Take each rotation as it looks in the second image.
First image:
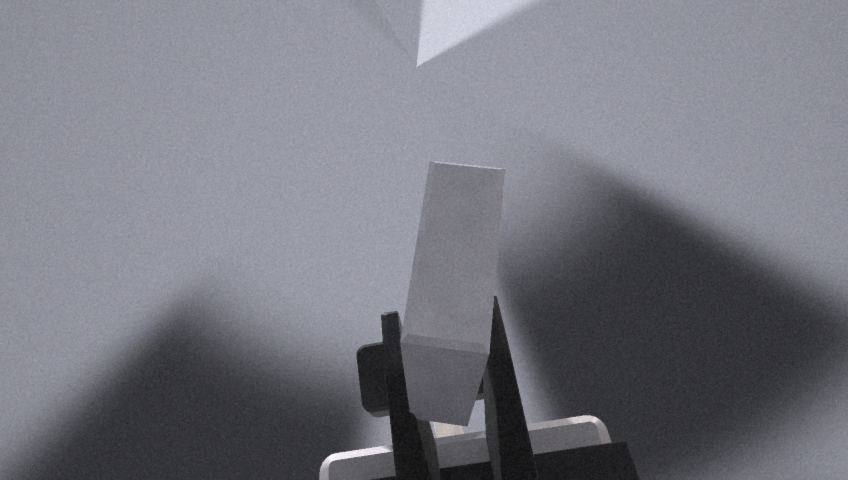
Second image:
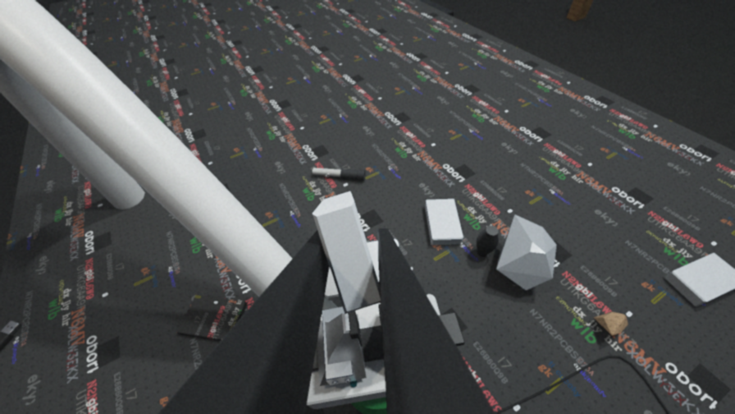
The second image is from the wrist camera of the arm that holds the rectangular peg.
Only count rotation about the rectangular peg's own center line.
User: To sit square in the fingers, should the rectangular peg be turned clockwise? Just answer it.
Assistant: Yes
